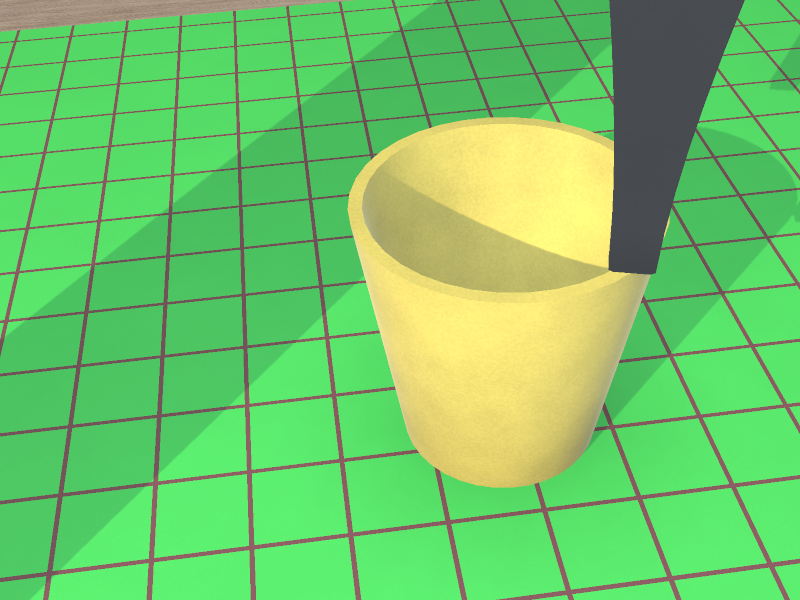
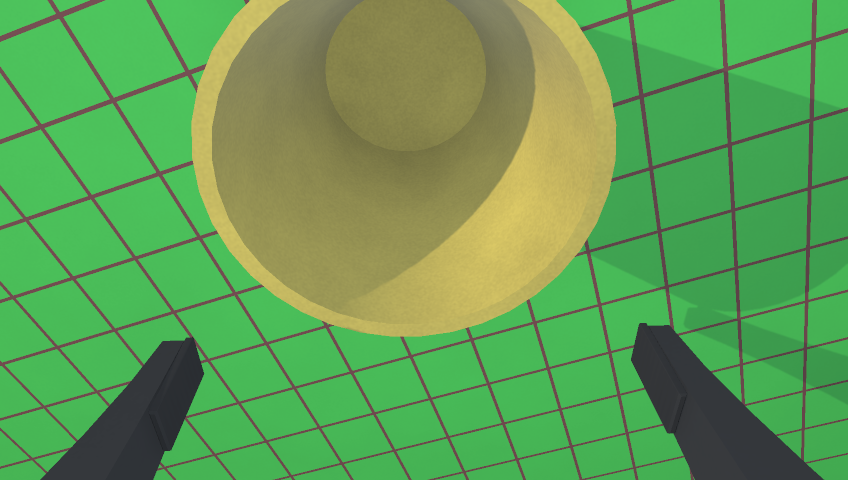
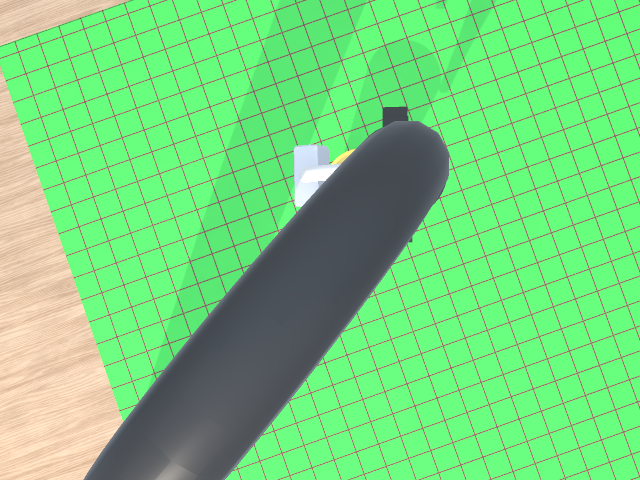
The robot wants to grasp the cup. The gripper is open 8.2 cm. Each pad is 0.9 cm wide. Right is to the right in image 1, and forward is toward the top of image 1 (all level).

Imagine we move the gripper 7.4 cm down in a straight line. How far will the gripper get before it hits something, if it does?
All the way
